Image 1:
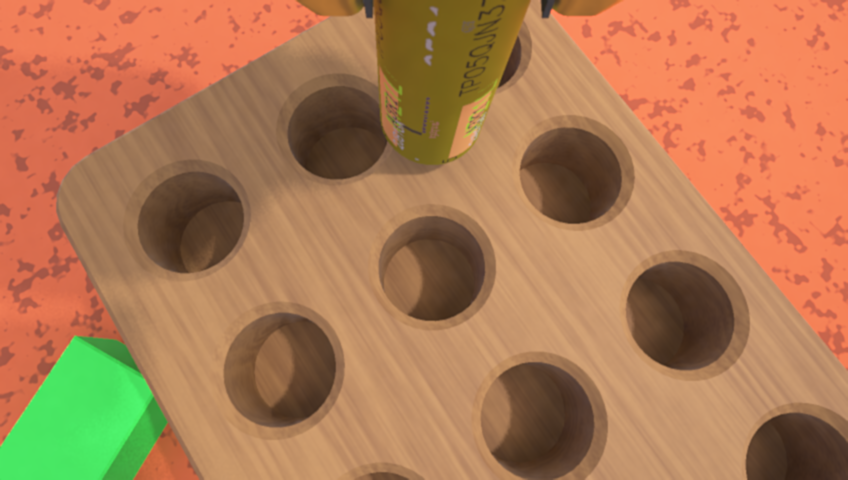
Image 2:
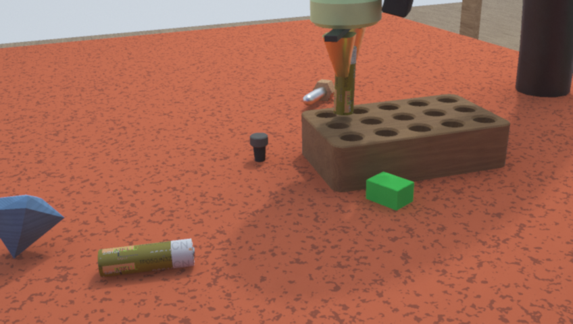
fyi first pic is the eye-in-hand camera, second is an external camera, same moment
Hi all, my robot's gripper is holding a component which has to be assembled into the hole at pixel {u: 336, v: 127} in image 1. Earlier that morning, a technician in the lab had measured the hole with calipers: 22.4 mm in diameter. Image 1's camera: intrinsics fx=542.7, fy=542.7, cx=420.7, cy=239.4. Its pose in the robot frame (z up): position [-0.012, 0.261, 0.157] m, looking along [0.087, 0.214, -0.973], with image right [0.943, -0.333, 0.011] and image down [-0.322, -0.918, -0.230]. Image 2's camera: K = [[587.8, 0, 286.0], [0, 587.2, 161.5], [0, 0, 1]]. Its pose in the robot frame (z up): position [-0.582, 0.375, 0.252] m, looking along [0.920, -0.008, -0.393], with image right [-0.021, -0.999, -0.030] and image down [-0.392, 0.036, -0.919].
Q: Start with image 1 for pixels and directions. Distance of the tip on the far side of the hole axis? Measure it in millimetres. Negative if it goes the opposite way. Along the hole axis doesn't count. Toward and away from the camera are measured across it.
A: -3.3
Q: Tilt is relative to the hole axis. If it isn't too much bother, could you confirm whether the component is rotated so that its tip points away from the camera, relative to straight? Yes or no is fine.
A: Yes
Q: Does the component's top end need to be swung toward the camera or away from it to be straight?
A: The top end needs to be swung away from the camera.
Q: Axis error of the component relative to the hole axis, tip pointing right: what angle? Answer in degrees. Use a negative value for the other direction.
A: -2
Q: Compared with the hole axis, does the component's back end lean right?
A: yes
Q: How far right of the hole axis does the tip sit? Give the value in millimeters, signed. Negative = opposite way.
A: 20.1
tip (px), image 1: (431, 117)
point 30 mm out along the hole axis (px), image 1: (311, 49)
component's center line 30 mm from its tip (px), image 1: (444, 34)
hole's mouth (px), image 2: (338, 124)
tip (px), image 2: (343, 112)
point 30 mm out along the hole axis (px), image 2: (338, 96)
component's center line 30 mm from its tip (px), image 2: (344, 85)
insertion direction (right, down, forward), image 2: [0.03, 0.92, 0.39]
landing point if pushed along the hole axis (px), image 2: (343, 118)
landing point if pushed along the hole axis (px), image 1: (430, 130)
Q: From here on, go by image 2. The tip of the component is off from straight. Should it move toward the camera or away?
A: away
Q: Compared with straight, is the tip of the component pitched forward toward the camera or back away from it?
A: The tip is pitched forward toward the camera.
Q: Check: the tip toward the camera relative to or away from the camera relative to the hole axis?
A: away
